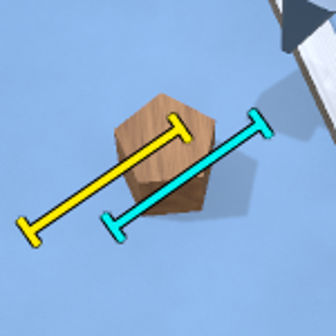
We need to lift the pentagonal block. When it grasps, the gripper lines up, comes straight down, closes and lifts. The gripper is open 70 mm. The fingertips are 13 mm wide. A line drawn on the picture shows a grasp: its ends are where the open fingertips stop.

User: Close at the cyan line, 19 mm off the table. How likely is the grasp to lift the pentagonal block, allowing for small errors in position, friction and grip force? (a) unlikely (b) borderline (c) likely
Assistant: c
